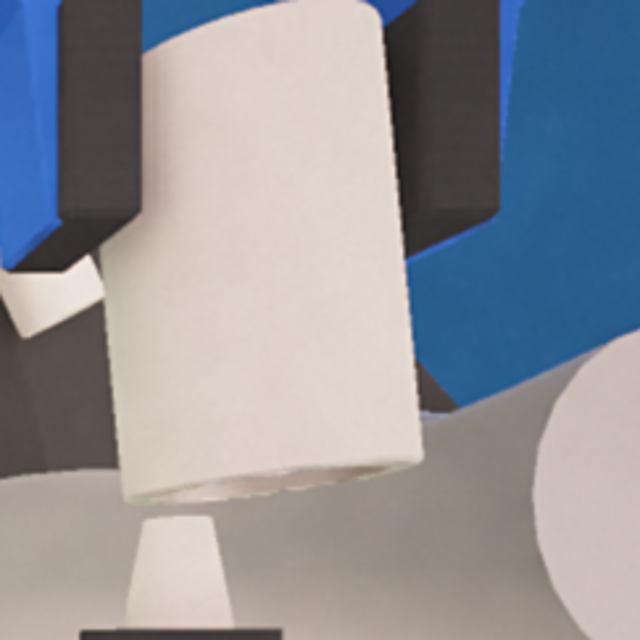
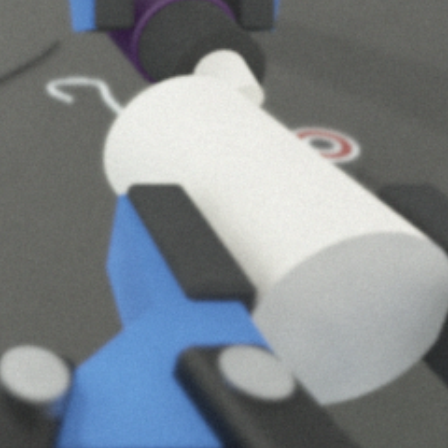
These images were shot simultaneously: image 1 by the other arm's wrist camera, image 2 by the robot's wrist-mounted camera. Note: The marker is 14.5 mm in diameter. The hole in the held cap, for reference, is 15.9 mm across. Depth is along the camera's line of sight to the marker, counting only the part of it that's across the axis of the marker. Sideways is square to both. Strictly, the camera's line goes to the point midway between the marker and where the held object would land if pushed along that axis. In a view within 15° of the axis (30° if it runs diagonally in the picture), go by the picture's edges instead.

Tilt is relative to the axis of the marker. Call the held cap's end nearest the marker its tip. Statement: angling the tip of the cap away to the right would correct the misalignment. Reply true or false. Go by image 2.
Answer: true
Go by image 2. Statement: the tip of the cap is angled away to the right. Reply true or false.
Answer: false
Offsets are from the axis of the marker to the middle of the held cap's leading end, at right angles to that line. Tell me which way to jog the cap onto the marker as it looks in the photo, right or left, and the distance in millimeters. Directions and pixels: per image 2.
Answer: Right, 10.1 millimeters
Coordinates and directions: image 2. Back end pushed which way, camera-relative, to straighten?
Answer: Toward the camera.
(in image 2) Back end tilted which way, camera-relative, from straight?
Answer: Away from the camera.
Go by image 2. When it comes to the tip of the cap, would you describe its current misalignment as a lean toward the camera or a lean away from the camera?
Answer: Toward
